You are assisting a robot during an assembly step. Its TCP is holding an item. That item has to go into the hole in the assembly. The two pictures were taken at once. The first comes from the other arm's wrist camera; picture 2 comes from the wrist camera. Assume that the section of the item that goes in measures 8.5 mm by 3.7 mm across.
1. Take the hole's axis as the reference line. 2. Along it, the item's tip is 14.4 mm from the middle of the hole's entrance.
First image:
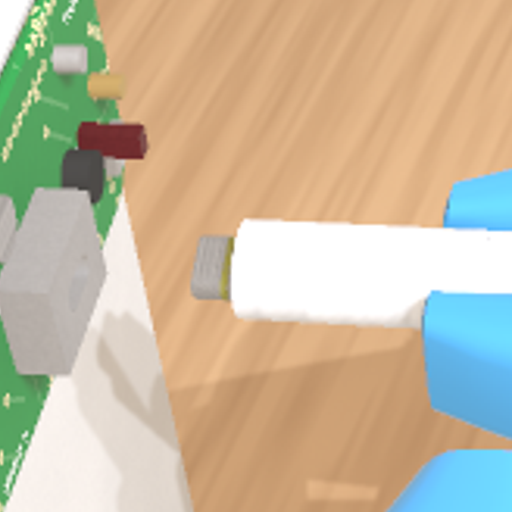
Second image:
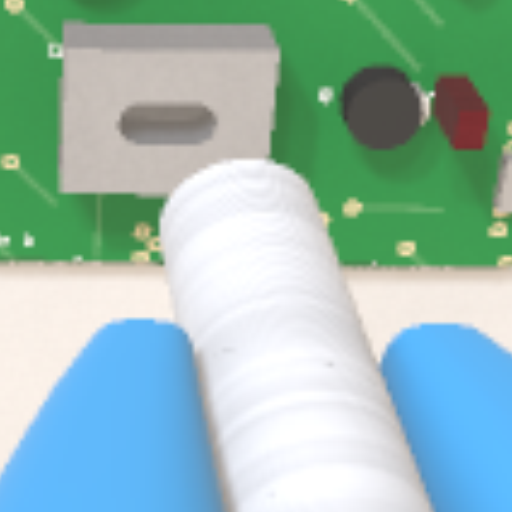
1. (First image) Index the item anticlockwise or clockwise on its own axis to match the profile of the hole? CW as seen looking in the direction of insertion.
clockwise

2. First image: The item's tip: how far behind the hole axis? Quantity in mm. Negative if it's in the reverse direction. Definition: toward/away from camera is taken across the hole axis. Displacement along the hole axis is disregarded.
+2.7

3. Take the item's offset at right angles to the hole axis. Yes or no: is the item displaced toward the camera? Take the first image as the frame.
No

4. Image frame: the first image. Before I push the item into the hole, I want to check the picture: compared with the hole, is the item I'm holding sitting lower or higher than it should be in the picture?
higher

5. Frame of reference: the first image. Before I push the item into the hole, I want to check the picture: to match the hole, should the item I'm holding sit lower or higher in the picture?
lower

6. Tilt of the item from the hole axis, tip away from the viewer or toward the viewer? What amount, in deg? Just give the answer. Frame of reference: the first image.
0 degrees

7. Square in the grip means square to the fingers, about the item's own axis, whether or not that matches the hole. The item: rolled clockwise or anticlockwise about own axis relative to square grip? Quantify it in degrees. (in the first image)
anticlockwise, 17 degrees

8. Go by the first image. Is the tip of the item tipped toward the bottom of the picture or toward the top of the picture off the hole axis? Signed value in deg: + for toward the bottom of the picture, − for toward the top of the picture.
0
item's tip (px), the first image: (197, 266)
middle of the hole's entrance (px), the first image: (78, 283)
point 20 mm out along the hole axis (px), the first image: (235, 291)
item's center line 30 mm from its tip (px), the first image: (437, 278)
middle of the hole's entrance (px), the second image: (167, 124)
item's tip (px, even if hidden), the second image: (229, 192)
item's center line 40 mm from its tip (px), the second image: (307, 474)
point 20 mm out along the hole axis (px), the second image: (189, 223)
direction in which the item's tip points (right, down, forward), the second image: [0.01, -0.49, 0.87]
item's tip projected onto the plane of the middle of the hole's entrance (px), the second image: (210, 123)
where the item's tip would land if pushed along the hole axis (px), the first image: (86, 261)
